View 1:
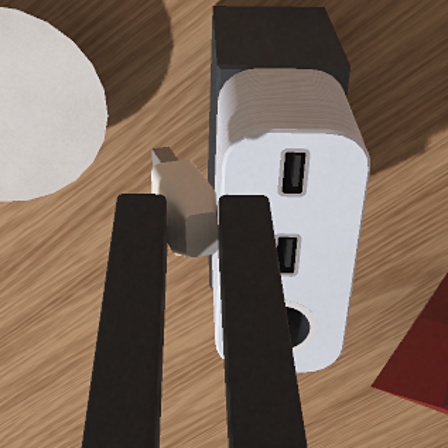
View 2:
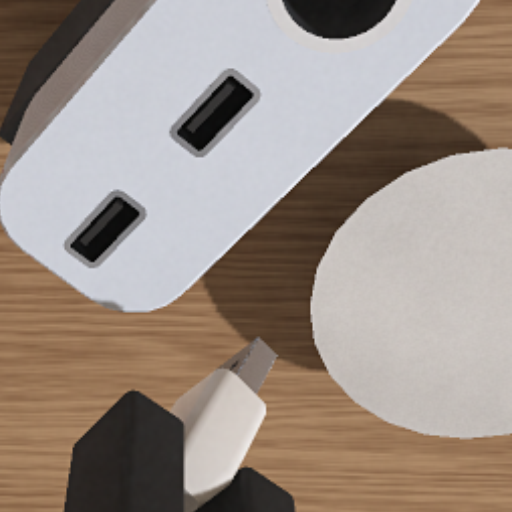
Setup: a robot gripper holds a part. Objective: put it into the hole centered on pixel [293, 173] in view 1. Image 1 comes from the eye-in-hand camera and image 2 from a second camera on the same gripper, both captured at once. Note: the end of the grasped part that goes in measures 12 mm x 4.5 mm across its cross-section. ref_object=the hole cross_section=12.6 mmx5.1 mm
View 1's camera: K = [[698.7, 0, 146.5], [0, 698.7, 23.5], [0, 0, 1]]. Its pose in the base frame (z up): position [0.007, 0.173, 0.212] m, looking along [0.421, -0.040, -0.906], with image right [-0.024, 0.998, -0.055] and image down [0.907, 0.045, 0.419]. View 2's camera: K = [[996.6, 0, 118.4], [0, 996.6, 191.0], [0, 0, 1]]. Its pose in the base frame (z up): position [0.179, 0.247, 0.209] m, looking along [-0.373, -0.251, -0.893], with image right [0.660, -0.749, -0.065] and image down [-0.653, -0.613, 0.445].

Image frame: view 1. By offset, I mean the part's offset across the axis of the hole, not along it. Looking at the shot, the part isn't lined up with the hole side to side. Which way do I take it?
Right

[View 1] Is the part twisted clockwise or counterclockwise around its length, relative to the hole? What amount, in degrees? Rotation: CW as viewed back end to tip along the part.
1° counterclockwise

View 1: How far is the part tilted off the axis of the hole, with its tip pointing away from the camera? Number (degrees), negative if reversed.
+13

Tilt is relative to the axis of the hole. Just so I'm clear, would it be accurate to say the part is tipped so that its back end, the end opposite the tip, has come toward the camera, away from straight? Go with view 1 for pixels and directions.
Yes

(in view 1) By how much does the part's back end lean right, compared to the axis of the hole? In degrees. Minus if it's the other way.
+17

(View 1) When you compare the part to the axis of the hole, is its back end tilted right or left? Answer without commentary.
Right

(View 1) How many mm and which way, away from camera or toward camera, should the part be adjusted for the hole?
5.9 mm away from the camera.
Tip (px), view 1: (161,170)
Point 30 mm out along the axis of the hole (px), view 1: (312,260)
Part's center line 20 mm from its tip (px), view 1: (182,204)
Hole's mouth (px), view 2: (104,229)
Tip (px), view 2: (245,362)
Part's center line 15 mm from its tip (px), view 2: (214,416)
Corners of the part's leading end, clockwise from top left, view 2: (214,370), (258,336), (278,355), (232,388)
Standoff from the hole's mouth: 3.5 mm
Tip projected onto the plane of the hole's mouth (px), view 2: (244,350)
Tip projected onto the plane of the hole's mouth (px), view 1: (162,161)
